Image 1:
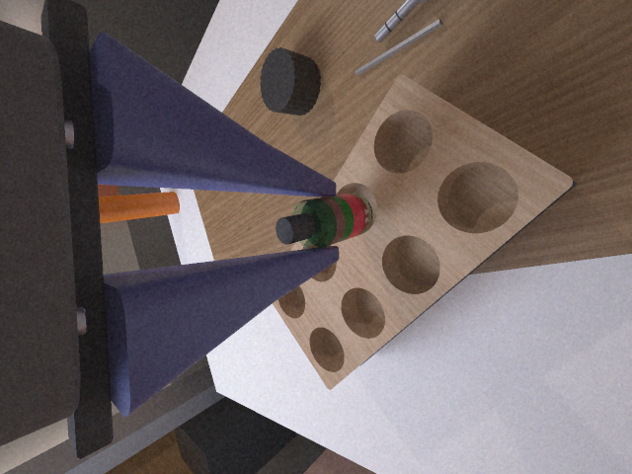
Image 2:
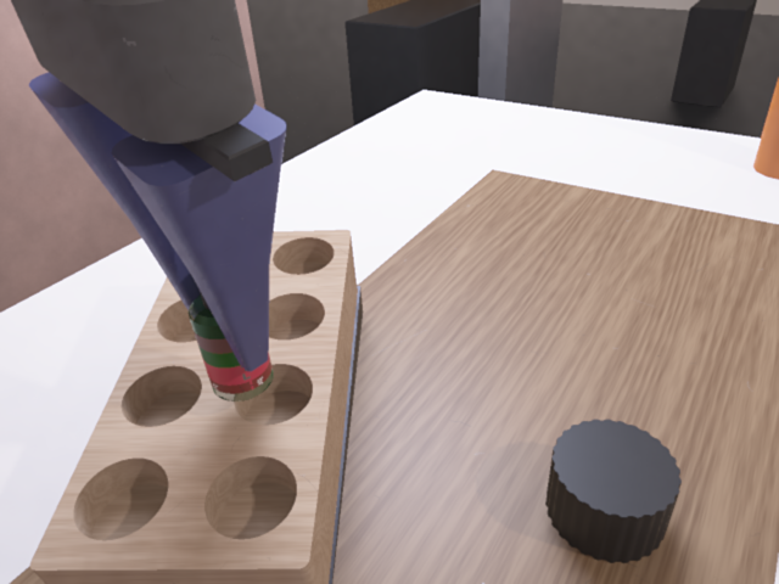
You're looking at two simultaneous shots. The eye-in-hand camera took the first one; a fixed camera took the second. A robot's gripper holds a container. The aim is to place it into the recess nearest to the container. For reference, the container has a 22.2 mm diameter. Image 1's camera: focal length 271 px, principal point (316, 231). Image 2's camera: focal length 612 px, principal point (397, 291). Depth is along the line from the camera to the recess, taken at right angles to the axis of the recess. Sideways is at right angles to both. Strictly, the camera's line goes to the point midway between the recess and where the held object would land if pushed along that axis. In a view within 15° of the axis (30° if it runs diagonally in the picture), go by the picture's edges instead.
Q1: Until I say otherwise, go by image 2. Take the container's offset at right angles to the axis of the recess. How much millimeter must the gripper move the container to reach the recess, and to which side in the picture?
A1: 9 mm to the right
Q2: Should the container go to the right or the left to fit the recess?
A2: It should go to the right.
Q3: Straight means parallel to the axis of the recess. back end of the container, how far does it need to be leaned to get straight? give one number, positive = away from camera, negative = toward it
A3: -6°
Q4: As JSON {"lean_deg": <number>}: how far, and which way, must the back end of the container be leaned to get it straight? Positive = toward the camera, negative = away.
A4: {"lean_deg": 6}
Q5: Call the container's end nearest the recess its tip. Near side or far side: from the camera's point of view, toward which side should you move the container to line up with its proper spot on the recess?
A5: Far side
